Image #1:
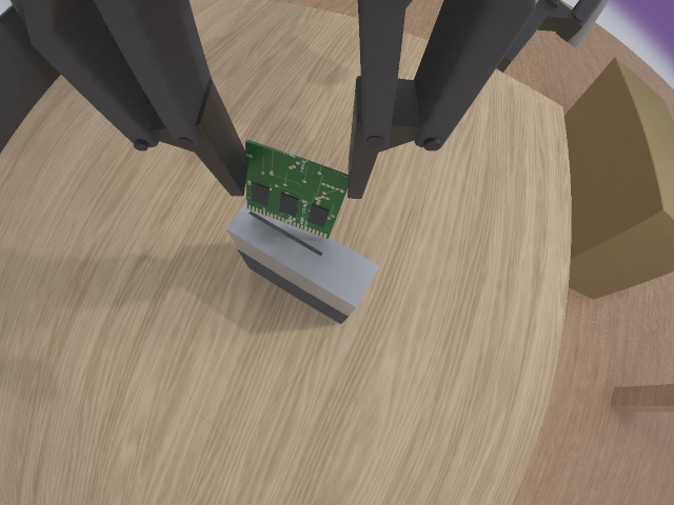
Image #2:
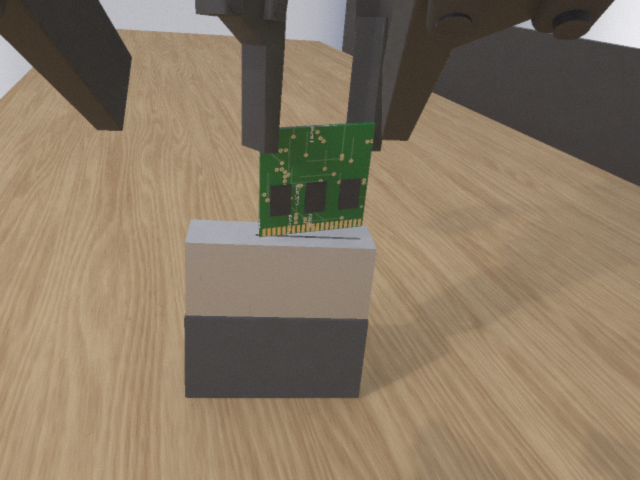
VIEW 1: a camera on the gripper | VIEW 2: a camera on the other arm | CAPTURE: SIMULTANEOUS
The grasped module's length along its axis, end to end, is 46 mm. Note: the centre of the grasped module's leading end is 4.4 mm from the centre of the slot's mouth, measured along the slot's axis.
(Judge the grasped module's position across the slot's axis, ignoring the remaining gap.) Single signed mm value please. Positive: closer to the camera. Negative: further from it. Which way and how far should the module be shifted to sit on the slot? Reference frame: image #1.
3.3
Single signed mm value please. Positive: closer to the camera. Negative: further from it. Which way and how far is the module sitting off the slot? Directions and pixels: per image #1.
-3.3
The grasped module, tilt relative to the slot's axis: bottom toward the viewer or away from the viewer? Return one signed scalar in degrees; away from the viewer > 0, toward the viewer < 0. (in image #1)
-7.3
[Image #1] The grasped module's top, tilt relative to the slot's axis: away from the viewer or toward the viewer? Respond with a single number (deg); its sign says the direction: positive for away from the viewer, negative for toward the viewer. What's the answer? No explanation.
7.3
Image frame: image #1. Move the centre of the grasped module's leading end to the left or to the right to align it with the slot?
left
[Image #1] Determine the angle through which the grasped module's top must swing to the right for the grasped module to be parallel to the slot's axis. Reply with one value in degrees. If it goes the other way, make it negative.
-8.7
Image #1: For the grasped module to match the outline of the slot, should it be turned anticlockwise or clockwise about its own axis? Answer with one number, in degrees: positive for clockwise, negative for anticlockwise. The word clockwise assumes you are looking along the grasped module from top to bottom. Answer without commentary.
11.6
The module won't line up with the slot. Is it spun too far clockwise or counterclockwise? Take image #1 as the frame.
It's spun 11.6° too far counterclockwise.
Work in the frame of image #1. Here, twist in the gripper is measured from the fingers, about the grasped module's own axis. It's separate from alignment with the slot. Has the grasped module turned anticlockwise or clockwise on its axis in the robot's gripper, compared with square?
clockwise
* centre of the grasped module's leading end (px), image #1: (287, 222)
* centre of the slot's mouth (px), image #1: (284, 232)
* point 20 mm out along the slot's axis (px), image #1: (281, 215)
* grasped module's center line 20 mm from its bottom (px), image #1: (291, 198)
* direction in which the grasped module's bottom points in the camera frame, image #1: [-0.20, 0.46, 0.87]
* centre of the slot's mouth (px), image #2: (308, 236)
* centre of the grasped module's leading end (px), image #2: (311, 230)
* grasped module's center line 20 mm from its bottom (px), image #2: (314, 188)
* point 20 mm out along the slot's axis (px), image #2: (312, 191)
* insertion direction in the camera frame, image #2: [-0.08, 0.92, 0.39]
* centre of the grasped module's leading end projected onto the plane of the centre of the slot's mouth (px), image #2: (310, 240)
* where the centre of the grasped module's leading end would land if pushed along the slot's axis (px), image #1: (288, 226)
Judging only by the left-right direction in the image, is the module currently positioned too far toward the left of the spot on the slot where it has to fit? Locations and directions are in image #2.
No
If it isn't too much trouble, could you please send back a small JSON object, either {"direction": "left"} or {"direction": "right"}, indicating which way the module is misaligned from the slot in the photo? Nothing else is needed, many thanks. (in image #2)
{"direction": "right"}
